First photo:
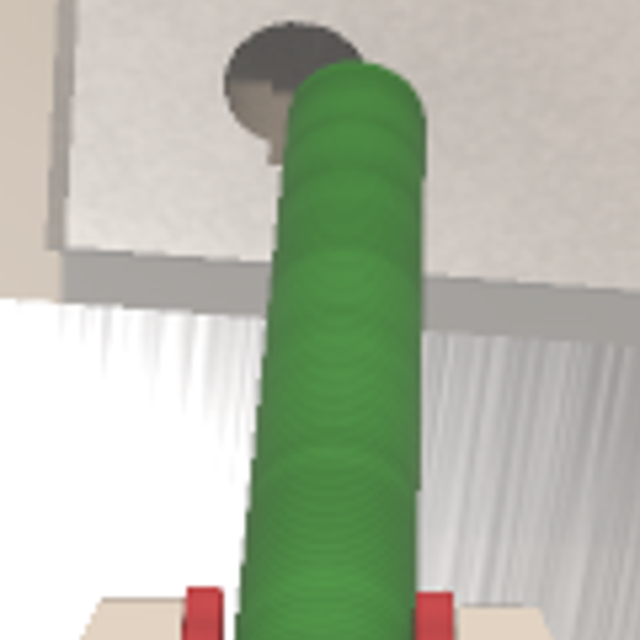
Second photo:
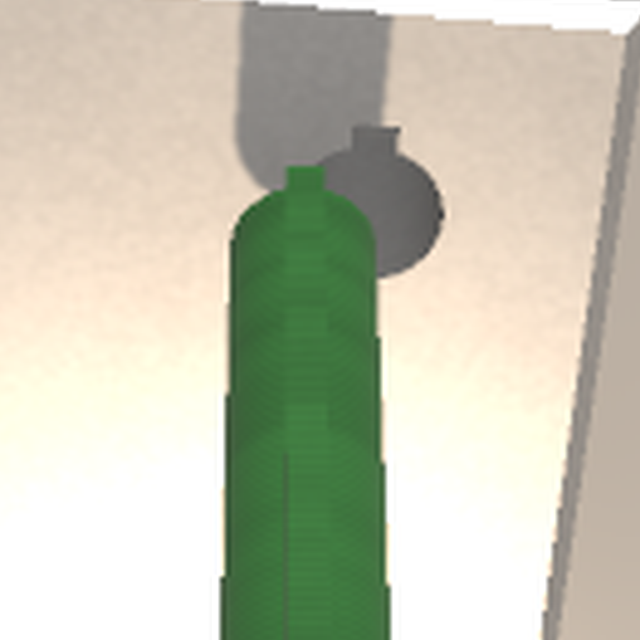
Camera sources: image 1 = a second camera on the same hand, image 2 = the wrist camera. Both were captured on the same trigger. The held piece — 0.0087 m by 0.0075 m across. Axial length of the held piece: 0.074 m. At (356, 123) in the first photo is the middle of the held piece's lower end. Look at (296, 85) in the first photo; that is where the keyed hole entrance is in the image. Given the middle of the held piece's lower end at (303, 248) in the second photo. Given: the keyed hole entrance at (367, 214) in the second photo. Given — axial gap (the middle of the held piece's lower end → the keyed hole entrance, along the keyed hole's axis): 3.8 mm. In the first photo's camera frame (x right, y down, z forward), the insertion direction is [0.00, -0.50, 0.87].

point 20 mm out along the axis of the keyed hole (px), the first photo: (287, 292)
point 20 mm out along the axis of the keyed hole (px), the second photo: (366, 420)
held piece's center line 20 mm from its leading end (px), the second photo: (304, 488)
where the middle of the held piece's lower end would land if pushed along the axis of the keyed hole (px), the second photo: (304, 212)
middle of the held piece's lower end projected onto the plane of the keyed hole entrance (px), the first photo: (356, 87)
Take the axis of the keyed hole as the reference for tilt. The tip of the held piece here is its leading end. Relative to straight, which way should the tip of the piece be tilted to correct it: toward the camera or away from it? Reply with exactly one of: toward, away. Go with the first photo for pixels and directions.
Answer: toward
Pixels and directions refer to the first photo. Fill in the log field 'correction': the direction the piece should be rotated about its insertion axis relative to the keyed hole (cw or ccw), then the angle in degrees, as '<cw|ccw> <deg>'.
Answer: cw 4
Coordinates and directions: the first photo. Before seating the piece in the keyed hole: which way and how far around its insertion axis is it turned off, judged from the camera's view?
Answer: counterclockwise 4°
